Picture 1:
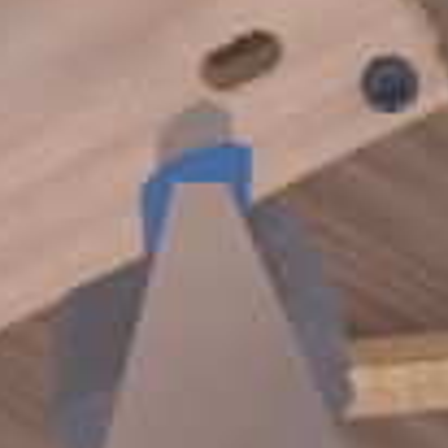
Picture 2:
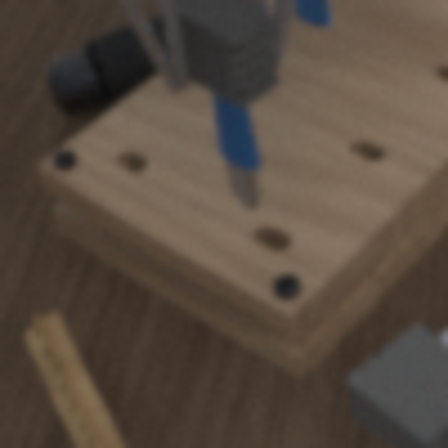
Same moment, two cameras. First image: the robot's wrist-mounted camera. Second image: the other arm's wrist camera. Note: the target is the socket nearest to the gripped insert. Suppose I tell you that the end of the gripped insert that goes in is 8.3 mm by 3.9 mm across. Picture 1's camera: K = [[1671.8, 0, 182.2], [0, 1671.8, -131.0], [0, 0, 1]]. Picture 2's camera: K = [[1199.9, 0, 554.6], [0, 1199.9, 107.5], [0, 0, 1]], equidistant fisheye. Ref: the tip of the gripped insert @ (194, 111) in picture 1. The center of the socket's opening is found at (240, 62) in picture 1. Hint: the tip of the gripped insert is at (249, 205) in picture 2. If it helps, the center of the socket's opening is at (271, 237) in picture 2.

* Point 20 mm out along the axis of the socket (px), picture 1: (247, 148)
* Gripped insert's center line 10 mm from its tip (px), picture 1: (195, 156)
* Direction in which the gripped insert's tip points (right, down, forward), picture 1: [0.00, -0.31, 0.95]
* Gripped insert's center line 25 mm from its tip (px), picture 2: (233, 117)
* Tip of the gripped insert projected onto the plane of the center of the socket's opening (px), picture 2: (252, 226)
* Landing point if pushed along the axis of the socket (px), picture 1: (193, 85)
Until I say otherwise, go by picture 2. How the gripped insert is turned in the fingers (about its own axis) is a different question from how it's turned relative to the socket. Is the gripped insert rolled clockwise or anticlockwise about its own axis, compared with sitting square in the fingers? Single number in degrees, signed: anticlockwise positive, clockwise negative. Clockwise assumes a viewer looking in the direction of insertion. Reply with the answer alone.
+29.8
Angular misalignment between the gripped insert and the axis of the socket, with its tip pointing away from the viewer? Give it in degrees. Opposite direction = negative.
0.0
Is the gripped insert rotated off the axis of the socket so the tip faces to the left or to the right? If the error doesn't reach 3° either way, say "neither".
neither
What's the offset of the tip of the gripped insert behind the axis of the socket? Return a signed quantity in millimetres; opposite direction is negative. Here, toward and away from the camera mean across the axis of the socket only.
+4.4
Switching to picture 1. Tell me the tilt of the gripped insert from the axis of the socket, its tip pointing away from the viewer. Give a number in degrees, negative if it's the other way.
0.0
